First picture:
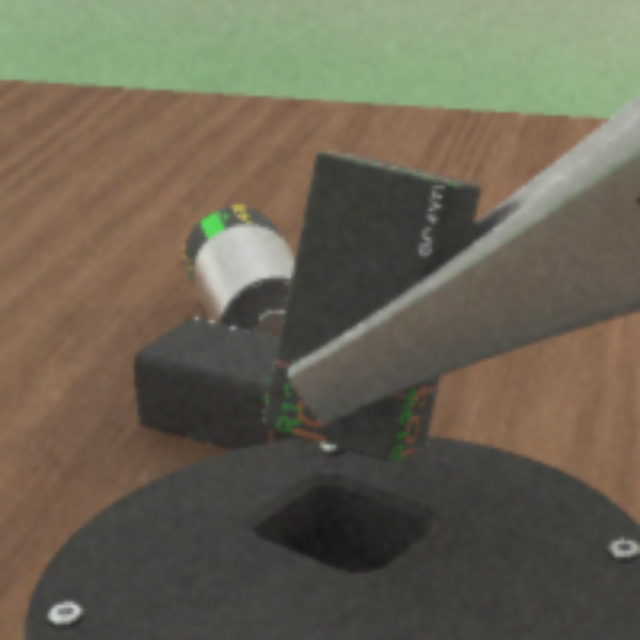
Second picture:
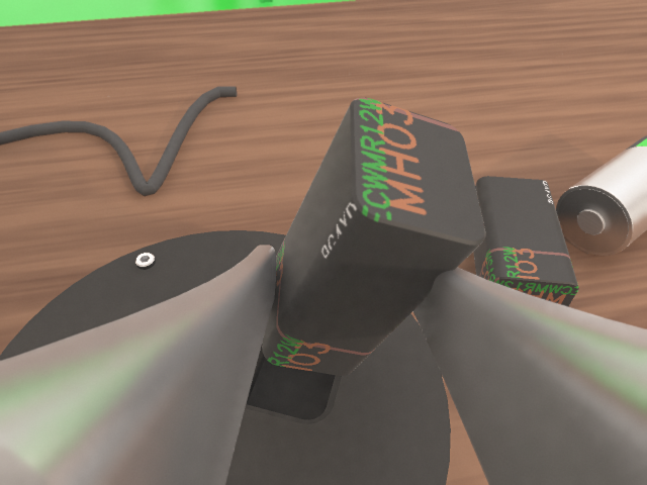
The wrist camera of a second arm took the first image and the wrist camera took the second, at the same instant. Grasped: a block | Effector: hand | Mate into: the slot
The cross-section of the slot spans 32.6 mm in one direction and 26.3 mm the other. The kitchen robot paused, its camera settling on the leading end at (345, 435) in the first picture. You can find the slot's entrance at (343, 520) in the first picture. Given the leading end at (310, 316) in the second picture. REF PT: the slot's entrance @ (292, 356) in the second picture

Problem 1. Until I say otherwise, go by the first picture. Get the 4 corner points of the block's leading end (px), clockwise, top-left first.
(258, 425), (303, 411), (427, 446), (390, 462)
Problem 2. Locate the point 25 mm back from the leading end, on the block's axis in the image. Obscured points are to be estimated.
(368, 322)
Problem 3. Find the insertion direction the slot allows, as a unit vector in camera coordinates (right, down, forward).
[-0.04, 0.89, 0.46]
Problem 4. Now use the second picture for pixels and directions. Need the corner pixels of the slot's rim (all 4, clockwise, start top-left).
(268, 302), (350, 320), (321, 421), (227, 396)
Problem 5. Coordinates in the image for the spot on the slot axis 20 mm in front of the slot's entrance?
(288, 315)
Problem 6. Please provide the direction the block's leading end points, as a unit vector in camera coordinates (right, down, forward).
[-0.34, 0.57, 0.75]
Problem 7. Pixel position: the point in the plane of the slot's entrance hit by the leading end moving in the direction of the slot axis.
(311, 352)
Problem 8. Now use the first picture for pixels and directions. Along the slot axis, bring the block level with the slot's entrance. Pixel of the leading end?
(347, 506)
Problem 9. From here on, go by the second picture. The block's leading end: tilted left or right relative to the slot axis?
Left
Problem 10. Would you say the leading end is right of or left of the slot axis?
Right
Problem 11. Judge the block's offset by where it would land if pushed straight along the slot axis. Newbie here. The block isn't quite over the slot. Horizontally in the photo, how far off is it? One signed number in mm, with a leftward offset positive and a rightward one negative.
-5.7 mm
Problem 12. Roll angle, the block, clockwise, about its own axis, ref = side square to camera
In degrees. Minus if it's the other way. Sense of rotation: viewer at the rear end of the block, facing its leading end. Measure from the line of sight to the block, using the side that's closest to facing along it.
-28
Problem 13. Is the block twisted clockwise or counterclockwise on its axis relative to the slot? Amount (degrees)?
15° counterclockwise
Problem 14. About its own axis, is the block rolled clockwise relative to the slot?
No
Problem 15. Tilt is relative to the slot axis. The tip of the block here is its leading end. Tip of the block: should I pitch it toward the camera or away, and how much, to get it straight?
Toward, 8°
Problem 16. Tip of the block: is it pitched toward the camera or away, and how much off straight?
Away, 8°
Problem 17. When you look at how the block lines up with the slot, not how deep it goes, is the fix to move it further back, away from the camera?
No
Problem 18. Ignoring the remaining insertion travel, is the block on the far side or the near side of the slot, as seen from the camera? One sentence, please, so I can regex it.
It is on the far side.
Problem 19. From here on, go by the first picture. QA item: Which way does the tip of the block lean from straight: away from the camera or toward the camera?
The tip leans 16° toward the camera.
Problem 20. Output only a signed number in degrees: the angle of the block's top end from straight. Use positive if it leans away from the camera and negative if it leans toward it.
16
